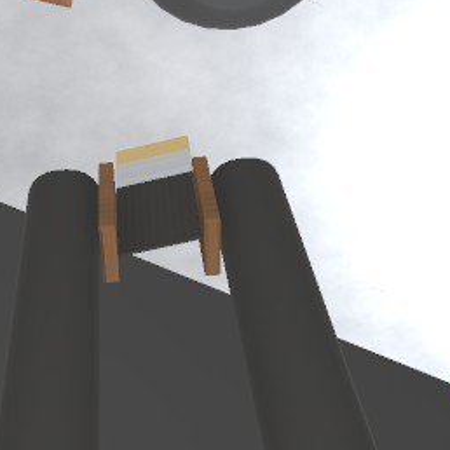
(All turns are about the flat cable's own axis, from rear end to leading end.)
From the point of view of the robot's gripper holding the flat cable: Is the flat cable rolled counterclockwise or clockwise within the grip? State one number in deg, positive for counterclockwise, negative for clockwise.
13

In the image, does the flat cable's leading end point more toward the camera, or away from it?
Away

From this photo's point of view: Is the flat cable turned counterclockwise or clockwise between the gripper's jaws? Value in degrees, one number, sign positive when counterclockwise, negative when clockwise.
13
